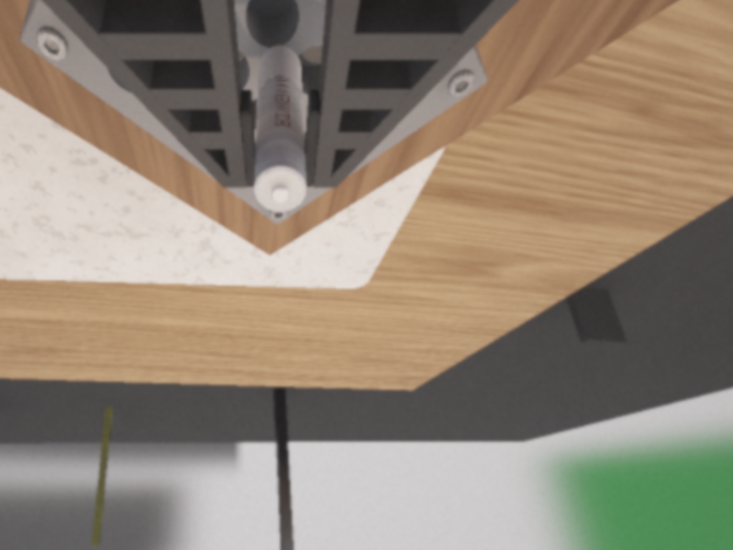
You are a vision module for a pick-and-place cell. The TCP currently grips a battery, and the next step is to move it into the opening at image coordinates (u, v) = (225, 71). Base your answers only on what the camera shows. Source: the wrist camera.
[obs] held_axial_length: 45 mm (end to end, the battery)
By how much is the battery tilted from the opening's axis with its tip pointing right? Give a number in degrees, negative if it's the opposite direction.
3
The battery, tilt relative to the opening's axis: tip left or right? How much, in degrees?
3° right
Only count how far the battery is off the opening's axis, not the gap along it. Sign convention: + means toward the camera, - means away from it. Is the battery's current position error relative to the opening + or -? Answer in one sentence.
The error is +.
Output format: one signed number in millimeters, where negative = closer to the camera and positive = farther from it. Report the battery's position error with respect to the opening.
-1.5
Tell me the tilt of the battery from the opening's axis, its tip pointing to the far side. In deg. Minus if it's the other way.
6
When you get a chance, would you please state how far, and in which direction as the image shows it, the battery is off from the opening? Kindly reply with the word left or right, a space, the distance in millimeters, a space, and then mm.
right 13.6 mm
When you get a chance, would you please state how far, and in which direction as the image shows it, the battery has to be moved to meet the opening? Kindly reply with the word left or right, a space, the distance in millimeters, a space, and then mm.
left 13.6 mm
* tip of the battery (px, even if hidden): (279,69)
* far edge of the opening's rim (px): (227,95)
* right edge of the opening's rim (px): (249,70)
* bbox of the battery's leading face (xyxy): [259, 45, 300, 91]
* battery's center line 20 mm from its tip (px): (280,118)
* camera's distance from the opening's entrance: 12.9 cm
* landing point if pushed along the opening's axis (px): (279,64)
